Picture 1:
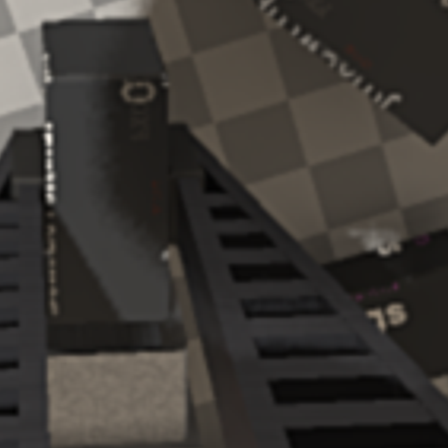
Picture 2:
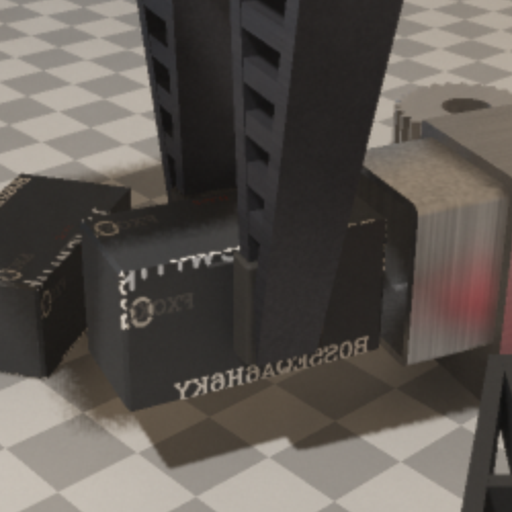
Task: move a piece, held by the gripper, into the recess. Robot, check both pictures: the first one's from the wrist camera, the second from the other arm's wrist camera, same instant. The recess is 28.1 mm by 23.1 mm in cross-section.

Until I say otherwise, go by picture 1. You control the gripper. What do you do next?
It's lined up and straight, so slide it straight in.

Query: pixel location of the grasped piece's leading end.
x=104, y=280

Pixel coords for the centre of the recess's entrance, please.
x=104, y=295

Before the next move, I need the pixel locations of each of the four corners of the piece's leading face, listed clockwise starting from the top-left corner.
x=51, y=243, x=147, y=240, x=164, y=320, x=56, y=325

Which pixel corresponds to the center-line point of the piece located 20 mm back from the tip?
x=102, y=182

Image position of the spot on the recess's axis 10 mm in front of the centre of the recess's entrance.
x=104, y=247

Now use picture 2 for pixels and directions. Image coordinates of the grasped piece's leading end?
x=356, y=259

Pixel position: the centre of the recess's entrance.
x=373, y=258

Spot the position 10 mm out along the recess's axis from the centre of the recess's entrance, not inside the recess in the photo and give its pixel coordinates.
x=323, y=269

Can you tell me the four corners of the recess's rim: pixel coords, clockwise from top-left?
x=346, y=161, x=412, y=212, x=402, y=357, x=340, y=298

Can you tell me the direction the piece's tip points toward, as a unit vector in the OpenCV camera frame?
[0.89, -0.19, 0.42]

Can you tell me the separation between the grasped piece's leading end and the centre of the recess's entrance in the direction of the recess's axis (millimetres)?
3.6

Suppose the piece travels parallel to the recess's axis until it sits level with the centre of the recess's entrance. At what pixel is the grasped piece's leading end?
x=374, y=255

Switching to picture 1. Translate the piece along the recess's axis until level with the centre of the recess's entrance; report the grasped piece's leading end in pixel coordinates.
x=104, y=297
